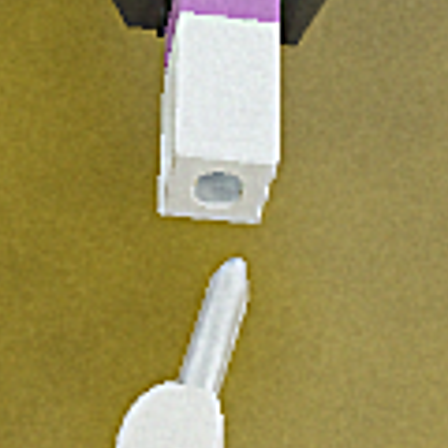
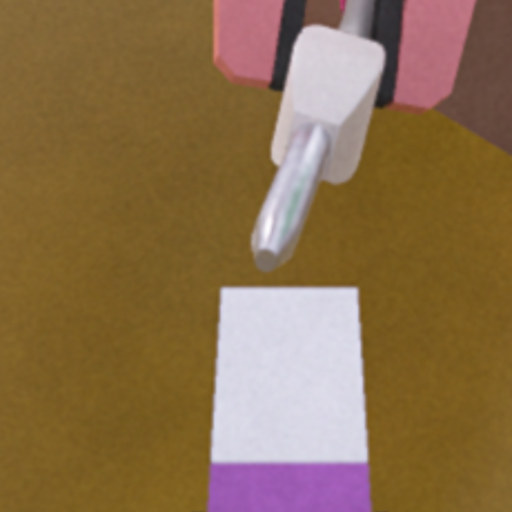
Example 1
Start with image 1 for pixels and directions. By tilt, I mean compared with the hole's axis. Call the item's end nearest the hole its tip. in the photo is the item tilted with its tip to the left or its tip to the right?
right
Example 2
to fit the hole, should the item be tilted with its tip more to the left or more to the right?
left
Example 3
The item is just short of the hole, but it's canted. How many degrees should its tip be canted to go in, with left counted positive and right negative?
+14°
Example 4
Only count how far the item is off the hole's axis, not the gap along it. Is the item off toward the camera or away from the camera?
toward the camera
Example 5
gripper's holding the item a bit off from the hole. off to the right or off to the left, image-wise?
to the right
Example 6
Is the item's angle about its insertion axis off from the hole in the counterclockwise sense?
Yes.
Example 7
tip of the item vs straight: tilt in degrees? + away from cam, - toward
+3°
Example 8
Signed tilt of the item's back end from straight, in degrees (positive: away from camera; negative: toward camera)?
-3°
